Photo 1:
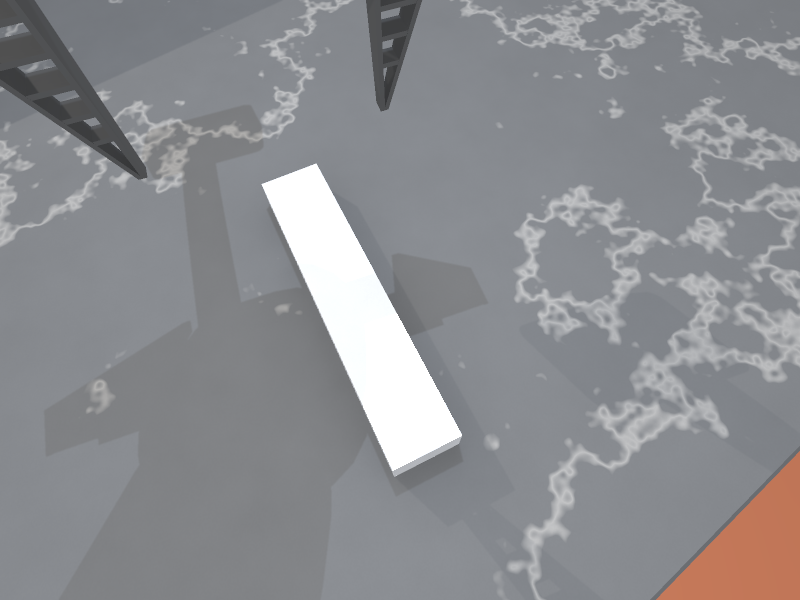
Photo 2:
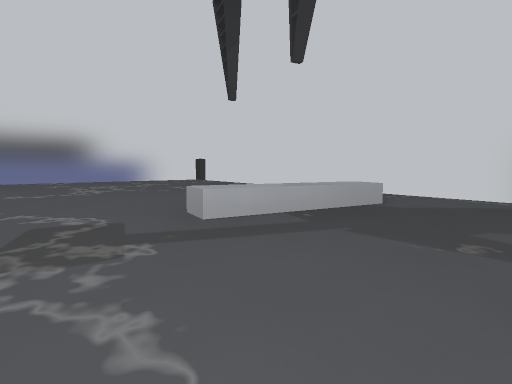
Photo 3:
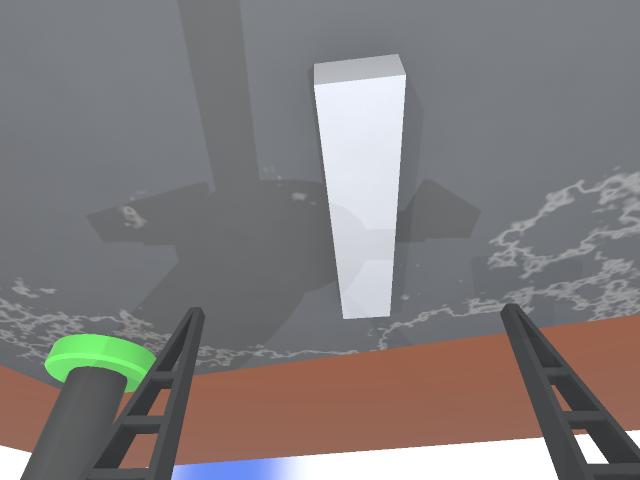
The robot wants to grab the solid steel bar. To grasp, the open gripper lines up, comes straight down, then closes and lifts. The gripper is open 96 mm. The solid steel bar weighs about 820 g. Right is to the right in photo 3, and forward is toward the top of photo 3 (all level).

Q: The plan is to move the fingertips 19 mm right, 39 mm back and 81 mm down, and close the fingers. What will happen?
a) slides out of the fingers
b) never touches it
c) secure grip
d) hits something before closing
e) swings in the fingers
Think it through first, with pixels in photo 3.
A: Open fingertips: (285, 219) and (459, 217)
Their height above the table: 6 mm
Way in: clear.
The fingers overlap it by 12 mm from their tips.
Width at the pads: 33 mm
Once gripped, the pads press on it about 5° from head-on.
Weight: about 820 g
Center of mass: (362, 225), 3 mm horizontally from the middle of where it's gripped
The pads can hold that.
Answer: c
